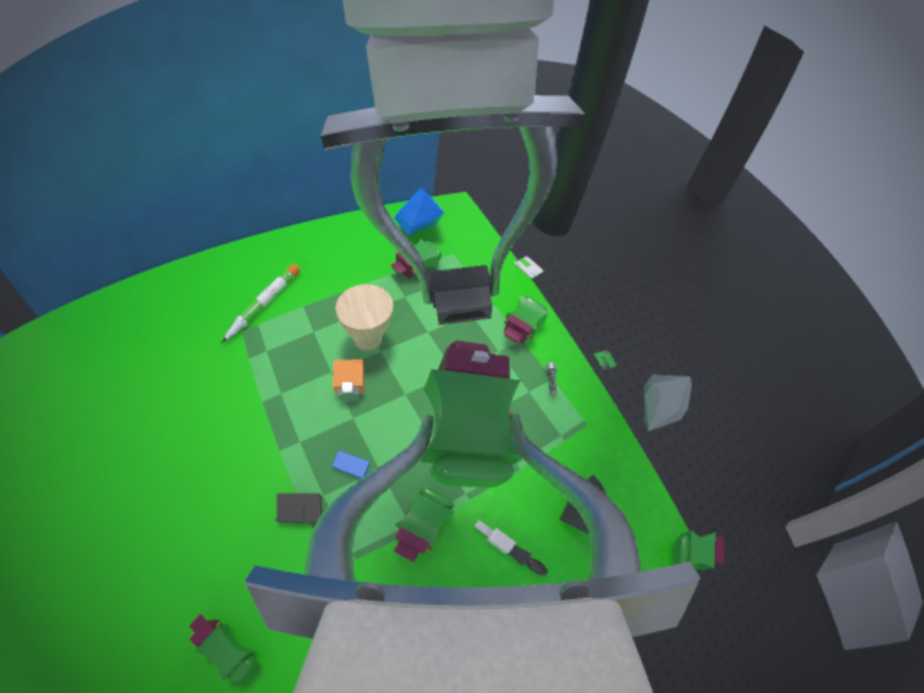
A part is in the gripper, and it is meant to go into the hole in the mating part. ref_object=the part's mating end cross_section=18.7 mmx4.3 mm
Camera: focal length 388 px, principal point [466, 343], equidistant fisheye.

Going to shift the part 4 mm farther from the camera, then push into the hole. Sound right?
Not yet. Swing the part's back end 7.7° right and 4.5° farther from the camera, pivoting on its tip. Twist it 15.7° counterclockwise, as seen from its back end. Then make that move, and push it straight in.

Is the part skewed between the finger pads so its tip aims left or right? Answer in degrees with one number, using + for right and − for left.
0.0

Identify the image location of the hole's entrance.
[464, 315]

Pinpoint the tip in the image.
[470, 344]

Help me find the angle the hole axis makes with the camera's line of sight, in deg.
56.5°

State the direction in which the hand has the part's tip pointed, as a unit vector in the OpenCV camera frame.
[0.00, -0.83, 0.55]

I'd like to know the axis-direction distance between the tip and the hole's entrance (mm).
18 mm

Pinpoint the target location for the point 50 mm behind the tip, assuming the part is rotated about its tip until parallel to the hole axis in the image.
[489, 456]

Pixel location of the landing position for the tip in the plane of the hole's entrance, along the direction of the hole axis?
[464, 310]
